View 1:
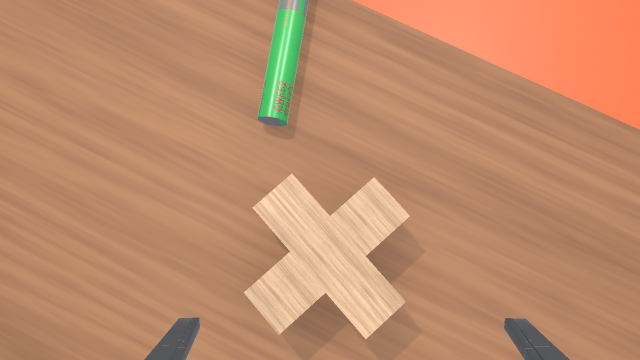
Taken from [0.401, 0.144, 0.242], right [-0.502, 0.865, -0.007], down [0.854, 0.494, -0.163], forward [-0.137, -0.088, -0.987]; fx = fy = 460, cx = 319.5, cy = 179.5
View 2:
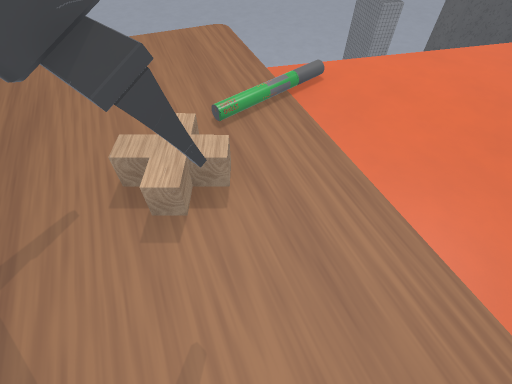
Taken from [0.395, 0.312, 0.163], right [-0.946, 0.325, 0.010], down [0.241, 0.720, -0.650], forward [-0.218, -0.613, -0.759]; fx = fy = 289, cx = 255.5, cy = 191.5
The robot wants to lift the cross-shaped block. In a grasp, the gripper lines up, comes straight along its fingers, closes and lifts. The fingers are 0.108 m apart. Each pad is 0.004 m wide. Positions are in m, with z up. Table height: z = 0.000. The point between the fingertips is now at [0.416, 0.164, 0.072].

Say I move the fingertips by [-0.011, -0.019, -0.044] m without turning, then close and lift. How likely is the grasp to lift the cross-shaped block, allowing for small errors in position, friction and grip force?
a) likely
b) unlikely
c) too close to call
c

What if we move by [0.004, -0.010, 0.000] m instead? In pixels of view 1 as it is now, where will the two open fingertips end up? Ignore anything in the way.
[171, 318] and [473, 318]

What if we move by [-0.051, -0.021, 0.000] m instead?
[226, 171] and [515, 171]
